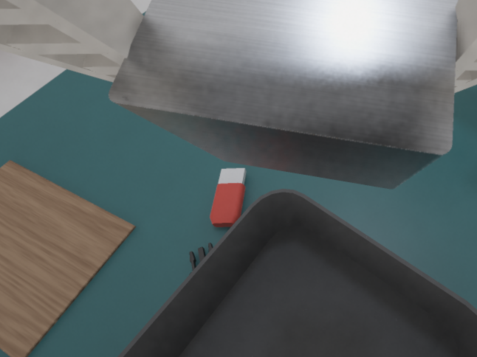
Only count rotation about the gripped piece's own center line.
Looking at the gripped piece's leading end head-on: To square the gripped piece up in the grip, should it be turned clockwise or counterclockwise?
clockwise
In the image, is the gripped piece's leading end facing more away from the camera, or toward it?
away
